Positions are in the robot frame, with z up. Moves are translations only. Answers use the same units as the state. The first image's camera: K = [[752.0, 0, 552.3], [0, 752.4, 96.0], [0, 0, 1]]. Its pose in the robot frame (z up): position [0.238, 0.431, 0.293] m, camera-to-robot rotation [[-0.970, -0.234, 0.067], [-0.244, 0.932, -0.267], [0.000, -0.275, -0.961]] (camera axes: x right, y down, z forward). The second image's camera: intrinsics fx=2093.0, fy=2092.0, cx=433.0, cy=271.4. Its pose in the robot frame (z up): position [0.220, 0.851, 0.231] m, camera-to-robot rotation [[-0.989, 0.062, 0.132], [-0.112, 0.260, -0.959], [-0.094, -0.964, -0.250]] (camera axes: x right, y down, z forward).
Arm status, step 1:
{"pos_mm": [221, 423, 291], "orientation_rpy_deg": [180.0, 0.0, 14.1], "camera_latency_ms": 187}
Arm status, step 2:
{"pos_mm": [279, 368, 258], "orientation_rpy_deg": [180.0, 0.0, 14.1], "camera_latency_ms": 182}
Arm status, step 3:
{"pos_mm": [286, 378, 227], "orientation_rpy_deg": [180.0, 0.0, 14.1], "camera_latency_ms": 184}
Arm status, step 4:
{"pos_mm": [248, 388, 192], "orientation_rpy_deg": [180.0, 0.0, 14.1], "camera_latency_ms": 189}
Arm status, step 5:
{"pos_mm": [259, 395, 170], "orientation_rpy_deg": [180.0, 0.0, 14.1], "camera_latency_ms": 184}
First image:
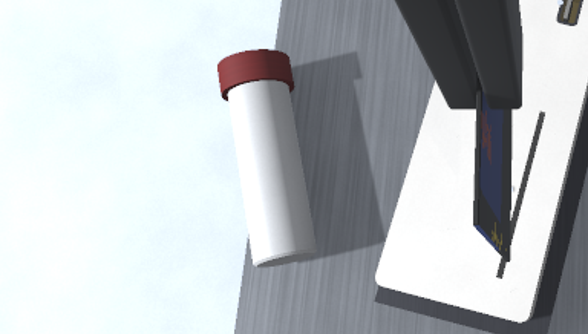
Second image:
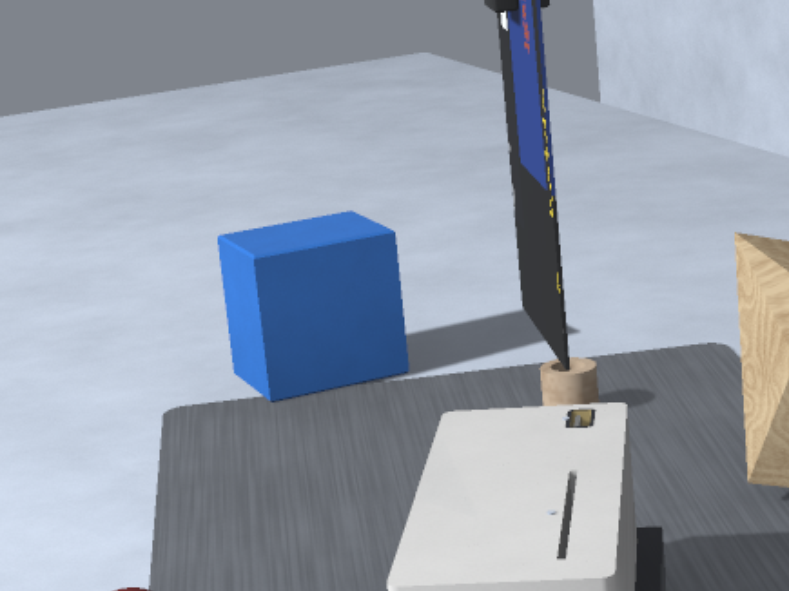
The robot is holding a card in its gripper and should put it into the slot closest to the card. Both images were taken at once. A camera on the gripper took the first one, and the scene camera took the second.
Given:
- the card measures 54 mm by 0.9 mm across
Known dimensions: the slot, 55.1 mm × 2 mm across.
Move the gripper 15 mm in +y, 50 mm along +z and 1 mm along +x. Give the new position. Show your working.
Now at [259, 395, 170]
Move by [1, 15, 50]
x: 259 + 1 = 260
y: 395 + 15 = 410
z: 170 + 50 = 220
Final answer: [260, 410, 220]
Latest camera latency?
184 ms
